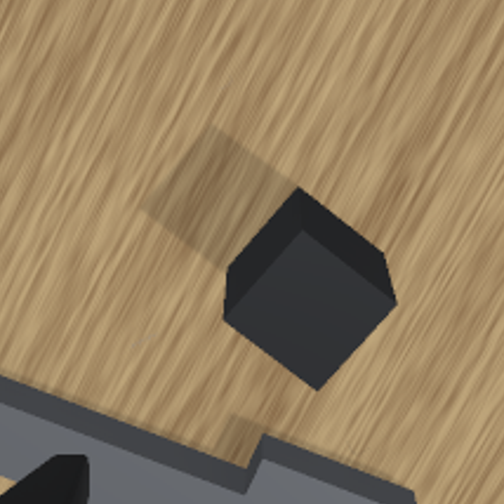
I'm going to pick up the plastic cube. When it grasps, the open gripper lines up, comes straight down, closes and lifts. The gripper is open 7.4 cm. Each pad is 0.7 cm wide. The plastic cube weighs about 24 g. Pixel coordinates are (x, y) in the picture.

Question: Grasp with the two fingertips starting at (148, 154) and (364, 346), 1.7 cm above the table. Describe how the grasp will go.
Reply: It's held firmly, and lifts cleanly.
